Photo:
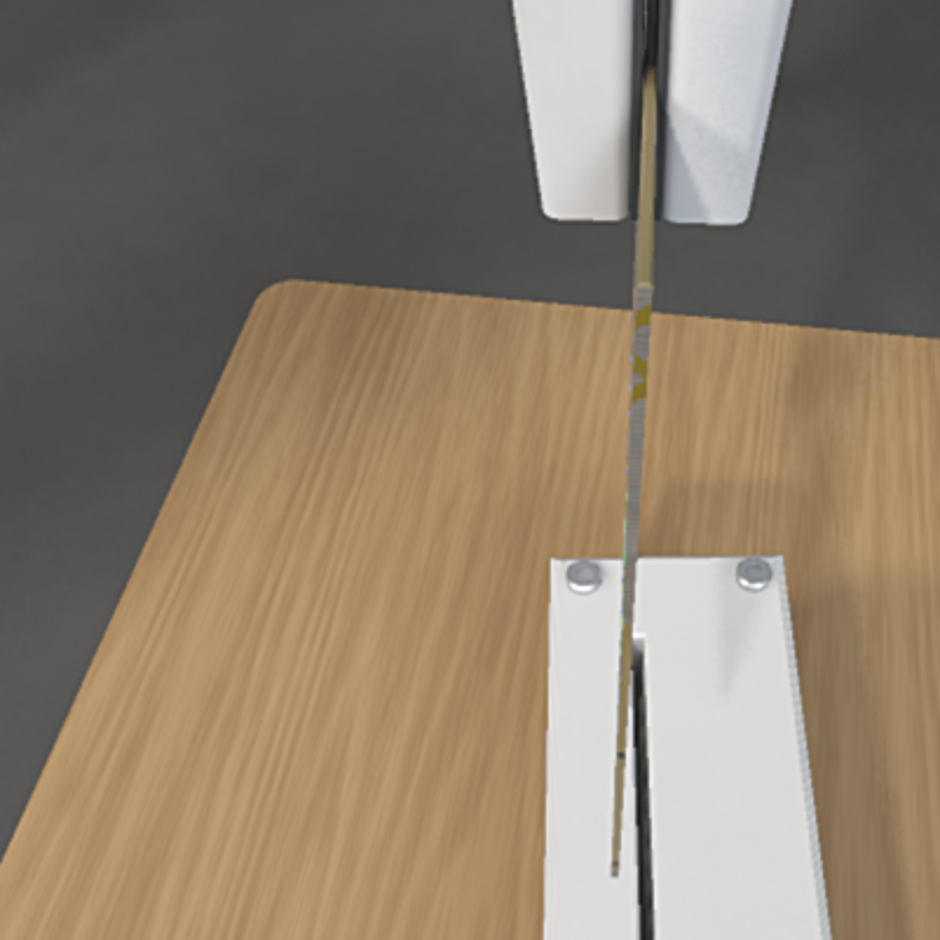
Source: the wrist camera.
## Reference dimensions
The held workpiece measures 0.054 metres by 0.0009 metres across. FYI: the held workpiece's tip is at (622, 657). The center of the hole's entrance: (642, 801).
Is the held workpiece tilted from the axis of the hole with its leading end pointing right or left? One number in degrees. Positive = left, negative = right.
0.9
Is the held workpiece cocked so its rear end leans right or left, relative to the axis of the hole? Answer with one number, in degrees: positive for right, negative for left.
0.9
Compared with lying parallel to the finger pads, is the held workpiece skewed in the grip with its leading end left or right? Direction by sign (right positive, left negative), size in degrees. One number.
-0.9
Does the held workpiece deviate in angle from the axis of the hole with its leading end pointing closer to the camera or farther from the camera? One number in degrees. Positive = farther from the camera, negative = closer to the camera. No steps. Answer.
0.0
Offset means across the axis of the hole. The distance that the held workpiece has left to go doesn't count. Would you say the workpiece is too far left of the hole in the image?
Yes
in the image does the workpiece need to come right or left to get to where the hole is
right
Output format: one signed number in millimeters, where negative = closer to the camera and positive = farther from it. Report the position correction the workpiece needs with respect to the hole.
1.2
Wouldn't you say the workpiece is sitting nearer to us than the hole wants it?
Yes
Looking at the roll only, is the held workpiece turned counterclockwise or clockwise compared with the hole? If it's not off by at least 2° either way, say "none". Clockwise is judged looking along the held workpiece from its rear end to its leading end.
clockwise
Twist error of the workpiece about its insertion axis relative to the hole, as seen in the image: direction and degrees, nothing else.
clockwise 3.0°
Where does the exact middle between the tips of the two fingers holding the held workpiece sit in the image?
(647, 158)
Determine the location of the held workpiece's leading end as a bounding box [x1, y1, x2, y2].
[611, 489, 631, 866]
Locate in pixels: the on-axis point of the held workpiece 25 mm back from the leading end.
(628, 533)
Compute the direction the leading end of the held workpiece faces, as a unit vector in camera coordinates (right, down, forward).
[-0.05, 0.68, 0.73]
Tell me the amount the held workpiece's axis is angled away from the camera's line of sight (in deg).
31.0
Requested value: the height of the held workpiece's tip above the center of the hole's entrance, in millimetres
41.4
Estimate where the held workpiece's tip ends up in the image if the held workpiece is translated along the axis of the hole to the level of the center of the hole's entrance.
(619, 808)
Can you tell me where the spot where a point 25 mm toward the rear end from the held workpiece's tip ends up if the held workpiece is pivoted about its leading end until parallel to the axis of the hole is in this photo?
(624, 533)
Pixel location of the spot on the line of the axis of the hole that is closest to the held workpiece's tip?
(650, 648)
